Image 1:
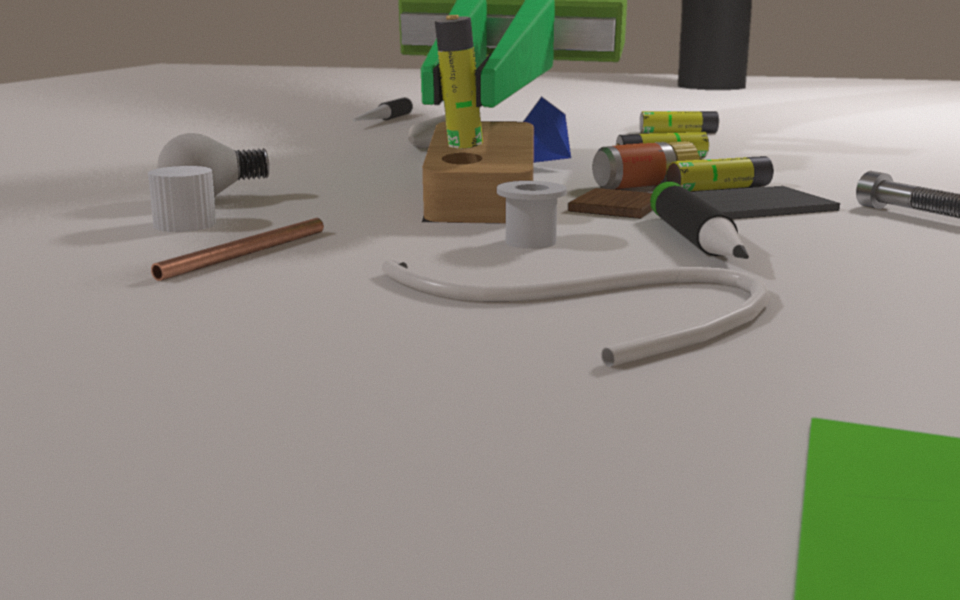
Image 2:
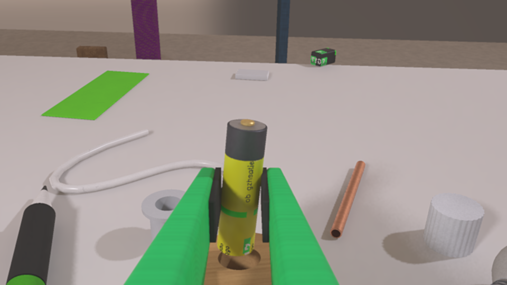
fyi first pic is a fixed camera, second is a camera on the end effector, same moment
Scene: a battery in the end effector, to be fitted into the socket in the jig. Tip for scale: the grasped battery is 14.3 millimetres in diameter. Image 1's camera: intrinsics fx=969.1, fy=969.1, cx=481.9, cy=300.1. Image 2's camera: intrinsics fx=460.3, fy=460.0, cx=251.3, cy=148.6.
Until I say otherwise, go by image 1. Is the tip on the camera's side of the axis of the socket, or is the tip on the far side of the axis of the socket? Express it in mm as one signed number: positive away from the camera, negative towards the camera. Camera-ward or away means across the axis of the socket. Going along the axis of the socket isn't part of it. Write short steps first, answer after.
Image 1: tip at [465, 144], socket at [462, 158]
Image 2: tip at [235, 246], socket at [239, 257]
Let g be the gap along the axis, d the offset away from image 1's camera, and s the offset to the right in image 1
s ≈ 1.7 mm
In image 1 it looks 5.6 mm out along the axis: 0.96 g + 0.28 d = 5.6
In image 2 it looks 4.2 mm out along the axis: 0.84 g - 0.54 d - 0.1 s = 4.2
Solving: g = 5.6 mm, d = 0.7 mm
Answer: 0.7
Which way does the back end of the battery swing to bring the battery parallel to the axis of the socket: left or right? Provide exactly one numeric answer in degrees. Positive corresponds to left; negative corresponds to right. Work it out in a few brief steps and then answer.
Tip at [465, 144]
50 mm back along its center line: [452, 19]
If it were straight, that would be at [464, 18]
The difference has a component of 12.2 px left
At about 2.57 px/mm, that's 12.2 / 2.57 = 4.7 mm
Its back end leans asin(4.7 / 50) = 5° that way, so its tip points right
Answer: -5
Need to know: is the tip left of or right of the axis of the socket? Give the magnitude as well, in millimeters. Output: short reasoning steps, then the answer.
Tip at [465, 144], socket at [462, 158]
Gap along the axis ≈ 5.7 mm
Pushed straight in, it lands at [466, 157]
Its miss has a component of 4.0 px right
Scale that way ≈ 2.43 px/mm
Offset = 4.0 / 2.43 = 1.6 mm
Answer: right, 1.6 mm
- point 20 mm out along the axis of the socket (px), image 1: [461, 110]
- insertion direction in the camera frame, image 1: [0.00, 0.91, 0.42]
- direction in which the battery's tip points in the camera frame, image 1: [0.10, 0.91, 0.40]
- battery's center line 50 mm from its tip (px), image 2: [247, 124]
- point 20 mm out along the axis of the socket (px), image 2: [238, 212]
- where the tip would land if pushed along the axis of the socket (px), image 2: [235, 259]
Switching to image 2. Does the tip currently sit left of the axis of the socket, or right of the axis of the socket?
left
